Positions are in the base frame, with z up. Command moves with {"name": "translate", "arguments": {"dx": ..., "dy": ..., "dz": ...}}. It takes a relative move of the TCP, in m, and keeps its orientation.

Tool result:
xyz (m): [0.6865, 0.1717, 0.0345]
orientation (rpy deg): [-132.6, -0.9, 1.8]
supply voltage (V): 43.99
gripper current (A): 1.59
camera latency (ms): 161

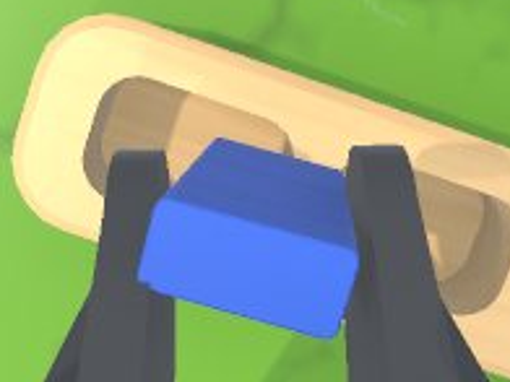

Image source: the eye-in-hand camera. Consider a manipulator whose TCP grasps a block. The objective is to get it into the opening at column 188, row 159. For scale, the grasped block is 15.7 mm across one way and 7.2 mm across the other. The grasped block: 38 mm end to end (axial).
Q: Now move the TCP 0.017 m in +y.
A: {"name": "translate", "arguments": {"dx": 0.0000, "dy": 0.0170, "dz": 0.0000}}
